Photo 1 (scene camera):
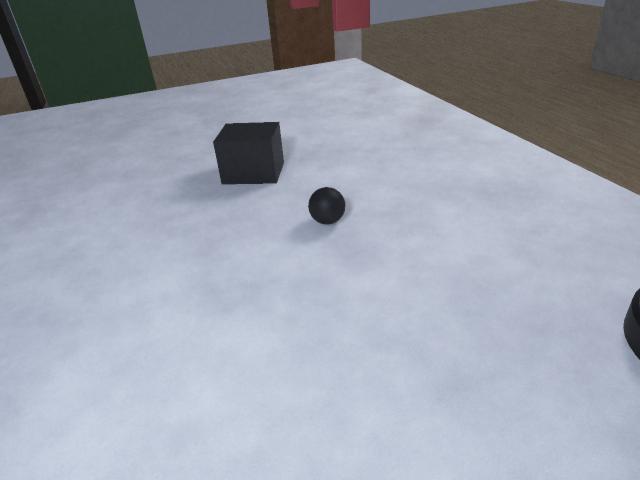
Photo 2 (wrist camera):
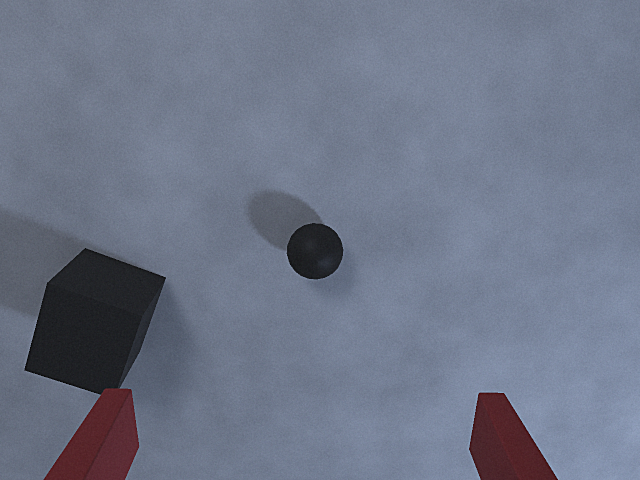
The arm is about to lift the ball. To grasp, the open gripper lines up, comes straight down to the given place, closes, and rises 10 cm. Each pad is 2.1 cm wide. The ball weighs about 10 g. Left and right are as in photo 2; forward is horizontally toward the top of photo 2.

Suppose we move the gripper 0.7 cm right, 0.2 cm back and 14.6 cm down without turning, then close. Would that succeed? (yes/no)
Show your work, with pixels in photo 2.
Open fingertips: (233, 239) and (408, 242)
Their height above the table: 1.7 cm
Way in: clear.
The fingers overlap it by 1.5 cm from their tips.
Width at the pads: 3.1 cm
Once gripped, the pads press on it about 10° from head-on.
Weight: about 10 g
Center of mass: (315, 251), 0.6 cm horizontally from the middle of where it's gripped
The pads can hold that.
Answer: yes
